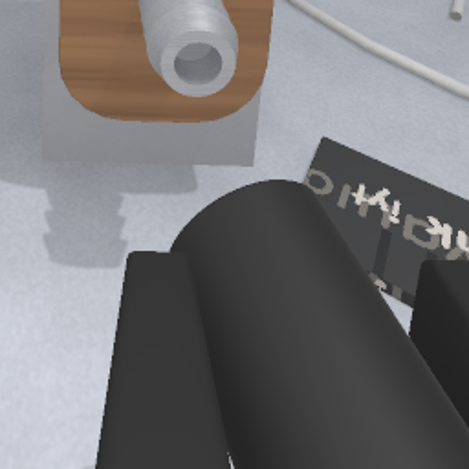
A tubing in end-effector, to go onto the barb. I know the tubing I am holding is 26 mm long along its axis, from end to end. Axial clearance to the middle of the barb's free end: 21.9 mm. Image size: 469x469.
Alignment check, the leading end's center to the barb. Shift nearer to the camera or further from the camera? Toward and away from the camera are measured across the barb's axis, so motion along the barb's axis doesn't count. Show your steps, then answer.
Leading end at [243, 238], barb at [198, 64]
Gap along the axis ≈ 21.9 mm
Pushed straight on, it lands at [195, 78]
Its miss has a component of 13.6 px further from the camera
Scale that way ≈ 6.91 px/mm
Offset = 13.6 / 6.91 = 2.0 mm
=> Nearer
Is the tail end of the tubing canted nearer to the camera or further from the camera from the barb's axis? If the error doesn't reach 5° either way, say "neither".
Further
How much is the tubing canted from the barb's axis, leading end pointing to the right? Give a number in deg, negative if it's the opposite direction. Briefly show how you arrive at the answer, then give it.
Leading end at [243, 238]
10 mm back along its center line: [311, 377]
If it were straight, that would be at [281, 365]
The difference has a component of 26.6 px to the right
At about 13.49 px/mm, that's 26.6 / 13.49 = 2.0 mm
Its tail end leans asin(2.0 / 10) = 12° that way, so its leading end points to the left
=> -12
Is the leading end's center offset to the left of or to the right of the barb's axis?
Left
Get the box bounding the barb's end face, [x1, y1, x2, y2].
[160, 30, 235, 96]
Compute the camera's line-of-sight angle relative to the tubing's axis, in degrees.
65°
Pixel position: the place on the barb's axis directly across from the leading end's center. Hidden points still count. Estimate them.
[246, 219]
